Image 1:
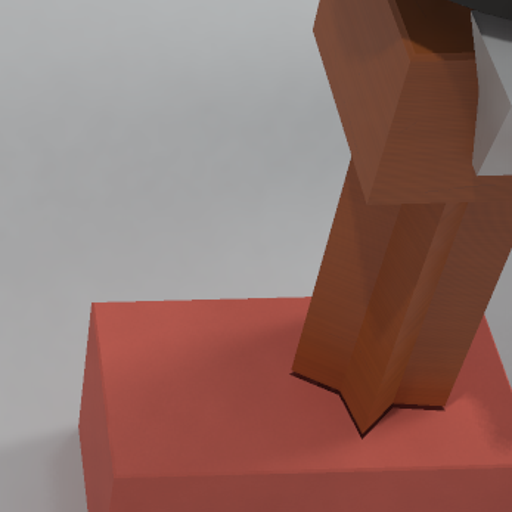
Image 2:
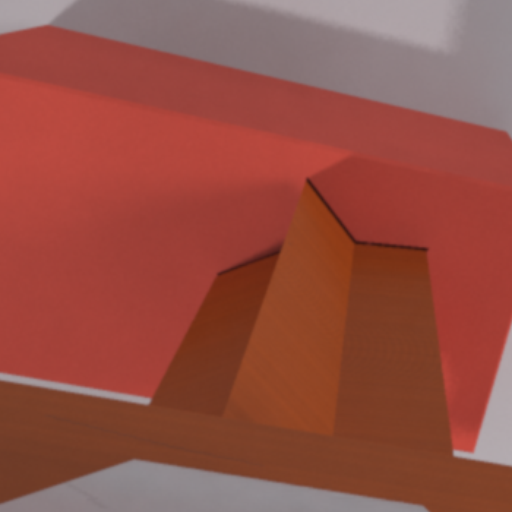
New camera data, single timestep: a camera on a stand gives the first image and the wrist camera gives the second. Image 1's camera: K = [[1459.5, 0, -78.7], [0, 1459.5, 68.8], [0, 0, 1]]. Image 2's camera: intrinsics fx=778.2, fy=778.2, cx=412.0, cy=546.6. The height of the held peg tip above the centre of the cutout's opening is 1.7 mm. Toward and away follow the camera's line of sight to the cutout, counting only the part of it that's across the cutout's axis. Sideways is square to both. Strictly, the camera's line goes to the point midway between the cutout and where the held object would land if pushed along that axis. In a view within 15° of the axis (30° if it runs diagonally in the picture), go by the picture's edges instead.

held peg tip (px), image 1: (369, 368)
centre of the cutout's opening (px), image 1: (368, 372)
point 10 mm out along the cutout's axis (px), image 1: (376, 350)
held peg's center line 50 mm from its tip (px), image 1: (409, 251)
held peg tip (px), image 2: (326, 297)
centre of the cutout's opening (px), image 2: (328, 295)
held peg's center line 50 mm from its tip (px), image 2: (305, 422)
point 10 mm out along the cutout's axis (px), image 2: (324, 314)
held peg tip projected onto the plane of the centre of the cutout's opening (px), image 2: (327, 294)
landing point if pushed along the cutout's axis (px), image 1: (367, 371)
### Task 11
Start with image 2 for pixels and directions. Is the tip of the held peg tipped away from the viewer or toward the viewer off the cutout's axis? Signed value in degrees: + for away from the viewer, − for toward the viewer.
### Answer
0
